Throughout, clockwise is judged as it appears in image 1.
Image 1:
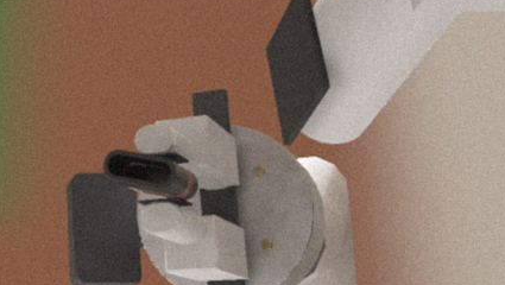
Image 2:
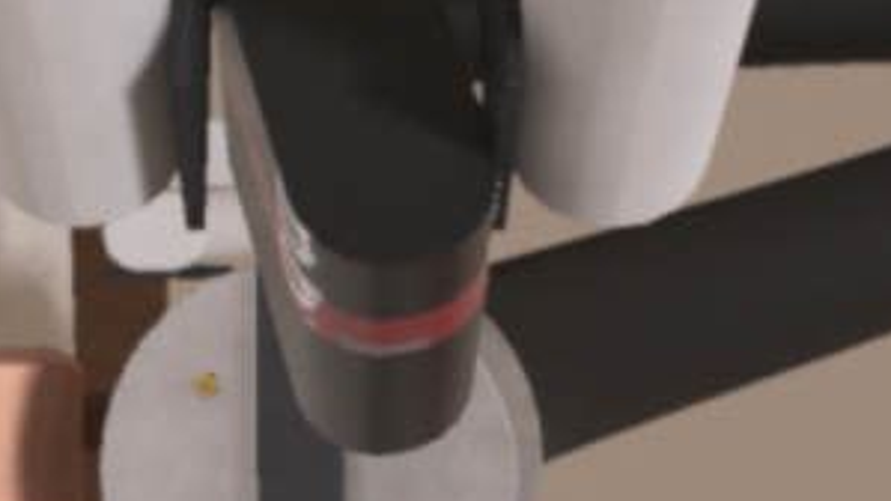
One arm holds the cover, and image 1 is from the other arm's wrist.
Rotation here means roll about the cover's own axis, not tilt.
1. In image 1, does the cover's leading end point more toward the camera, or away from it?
toward
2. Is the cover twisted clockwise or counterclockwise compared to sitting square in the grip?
clockwise
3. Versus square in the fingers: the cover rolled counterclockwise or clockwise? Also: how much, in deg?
clockwise, 16°
